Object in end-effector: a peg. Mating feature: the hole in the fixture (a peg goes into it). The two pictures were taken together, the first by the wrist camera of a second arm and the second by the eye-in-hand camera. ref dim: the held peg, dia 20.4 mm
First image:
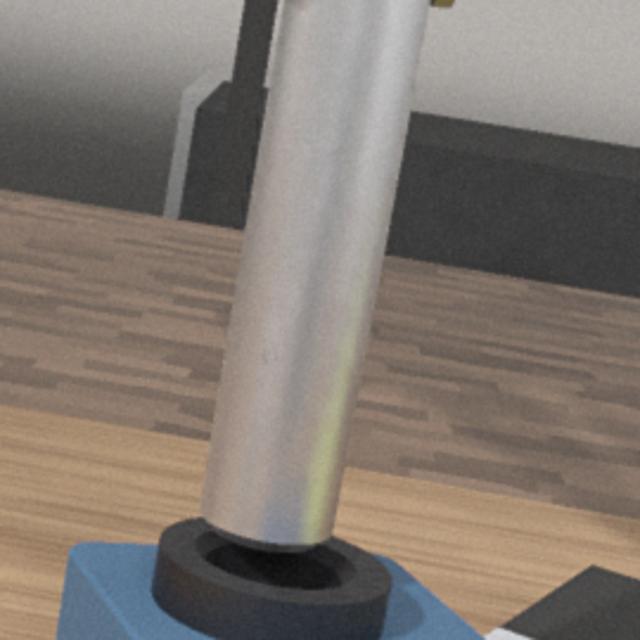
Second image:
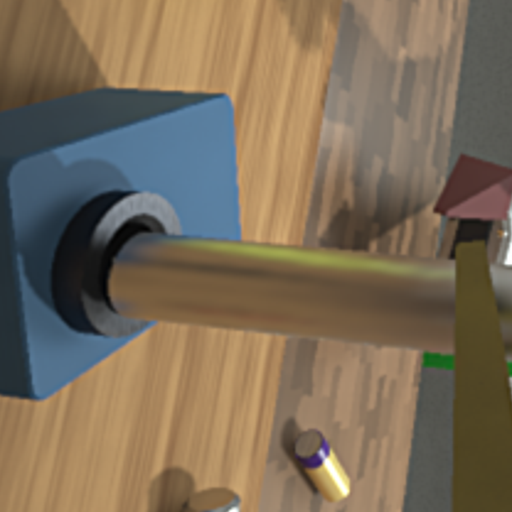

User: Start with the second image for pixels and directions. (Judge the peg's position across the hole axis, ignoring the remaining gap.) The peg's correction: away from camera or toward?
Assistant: Away from the camera.
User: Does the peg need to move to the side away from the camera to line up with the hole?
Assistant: Yes
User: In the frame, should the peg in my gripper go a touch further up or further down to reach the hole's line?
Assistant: up
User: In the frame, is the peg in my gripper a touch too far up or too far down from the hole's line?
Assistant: down
